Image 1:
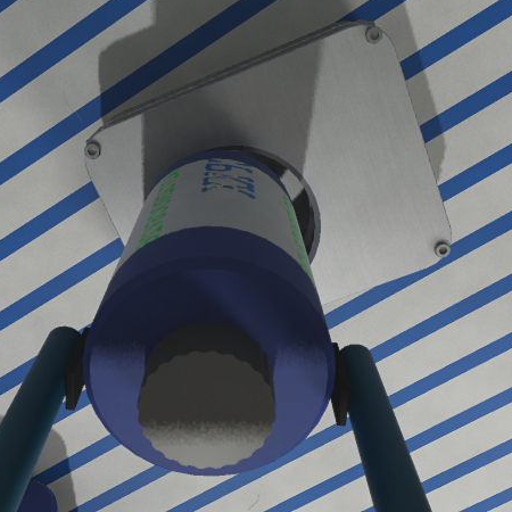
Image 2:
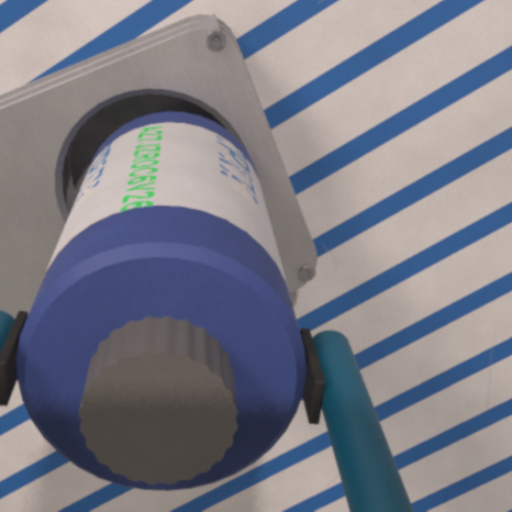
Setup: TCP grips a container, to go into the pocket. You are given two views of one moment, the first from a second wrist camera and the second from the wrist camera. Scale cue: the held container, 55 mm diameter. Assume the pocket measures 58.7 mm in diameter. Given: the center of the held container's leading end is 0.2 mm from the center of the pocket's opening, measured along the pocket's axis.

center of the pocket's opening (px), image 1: (235, 230)
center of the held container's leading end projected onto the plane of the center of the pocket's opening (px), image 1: (218, 222)
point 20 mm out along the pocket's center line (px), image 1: (235, 249)
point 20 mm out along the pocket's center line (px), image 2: (150, 209)
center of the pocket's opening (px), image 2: (153, 186)
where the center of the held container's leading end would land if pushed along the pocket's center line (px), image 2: (172, 195)
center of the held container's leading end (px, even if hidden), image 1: (218, 223)
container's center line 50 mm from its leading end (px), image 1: (215, 278)
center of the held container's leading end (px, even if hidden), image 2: (172, 195)
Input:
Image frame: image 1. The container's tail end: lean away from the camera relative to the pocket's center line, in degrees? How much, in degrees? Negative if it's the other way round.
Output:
0
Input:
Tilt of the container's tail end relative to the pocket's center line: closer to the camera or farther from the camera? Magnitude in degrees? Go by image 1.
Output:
0°
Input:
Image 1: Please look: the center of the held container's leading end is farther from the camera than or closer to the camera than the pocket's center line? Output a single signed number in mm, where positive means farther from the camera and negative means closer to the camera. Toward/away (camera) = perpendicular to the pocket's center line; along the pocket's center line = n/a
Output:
-2.5
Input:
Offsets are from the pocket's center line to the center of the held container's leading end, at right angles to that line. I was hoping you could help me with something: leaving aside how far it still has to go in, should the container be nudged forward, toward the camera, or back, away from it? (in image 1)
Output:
back
